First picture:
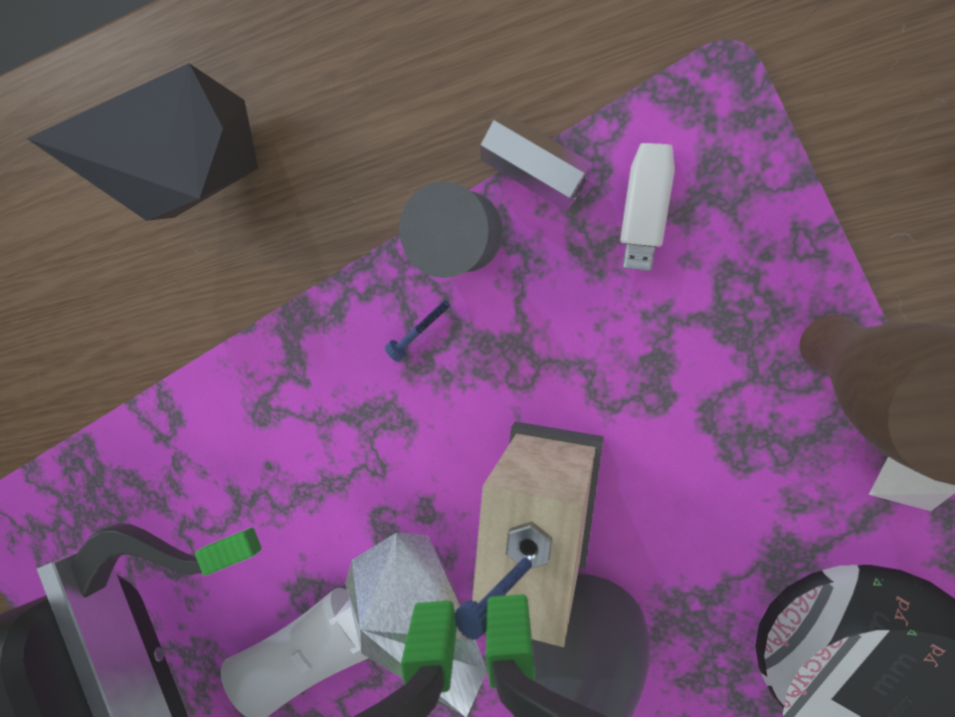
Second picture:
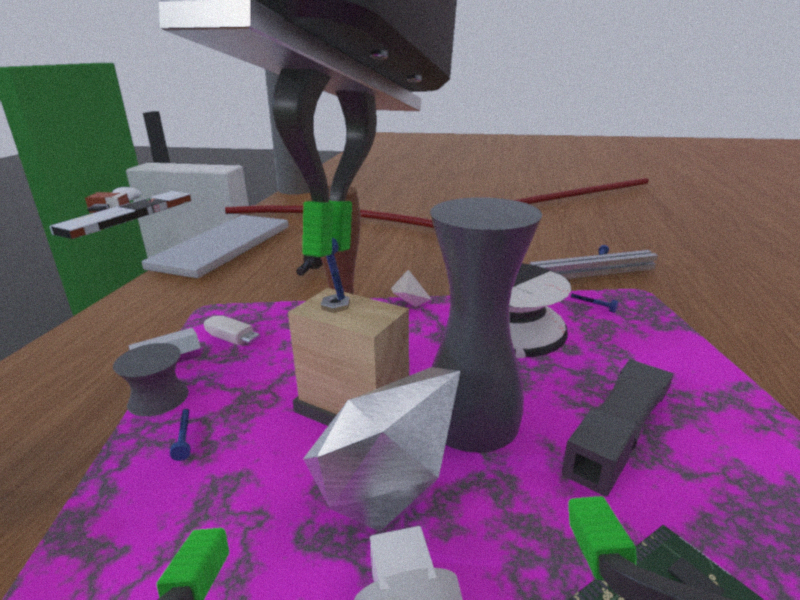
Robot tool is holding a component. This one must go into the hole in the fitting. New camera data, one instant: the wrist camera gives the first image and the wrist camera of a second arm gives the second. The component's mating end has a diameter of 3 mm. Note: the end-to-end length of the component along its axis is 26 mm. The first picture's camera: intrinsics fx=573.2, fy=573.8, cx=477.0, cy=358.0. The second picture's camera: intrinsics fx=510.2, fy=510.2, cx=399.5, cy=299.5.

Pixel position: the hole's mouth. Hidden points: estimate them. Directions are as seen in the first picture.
x=527, y=548
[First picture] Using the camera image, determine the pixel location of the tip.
x=527, y=562
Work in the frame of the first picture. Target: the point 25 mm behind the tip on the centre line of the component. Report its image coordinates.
x=470, y=621
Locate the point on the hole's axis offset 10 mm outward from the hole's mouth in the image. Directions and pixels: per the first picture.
x=519, y=571
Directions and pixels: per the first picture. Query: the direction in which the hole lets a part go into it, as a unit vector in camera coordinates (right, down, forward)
[0.27, -0.19, 0.95]
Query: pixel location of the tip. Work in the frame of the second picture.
x=341, y=297
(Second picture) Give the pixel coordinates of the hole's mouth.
x=335, y=300
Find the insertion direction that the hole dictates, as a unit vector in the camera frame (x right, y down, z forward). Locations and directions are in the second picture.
[0.01, 0.90, 0.44]
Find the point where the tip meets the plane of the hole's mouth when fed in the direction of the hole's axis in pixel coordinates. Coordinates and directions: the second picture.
x=341, y=301
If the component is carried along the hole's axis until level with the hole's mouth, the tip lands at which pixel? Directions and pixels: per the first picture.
x=528, y=559
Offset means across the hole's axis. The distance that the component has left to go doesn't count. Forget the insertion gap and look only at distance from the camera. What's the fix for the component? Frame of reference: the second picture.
Move it away from the camera.
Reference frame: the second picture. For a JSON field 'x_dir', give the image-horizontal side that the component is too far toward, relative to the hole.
right
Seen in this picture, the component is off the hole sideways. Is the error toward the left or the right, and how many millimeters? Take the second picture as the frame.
Toward the right, 2.5 mm
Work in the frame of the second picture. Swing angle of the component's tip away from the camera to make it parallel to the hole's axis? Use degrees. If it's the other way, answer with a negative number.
-15
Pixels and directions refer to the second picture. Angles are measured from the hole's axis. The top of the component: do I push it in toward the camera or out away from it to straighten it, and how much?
Out away from the camera, 15 degrees
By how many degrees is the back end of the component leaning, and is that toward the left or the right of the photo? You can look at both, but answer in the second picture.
8°, toward the left.
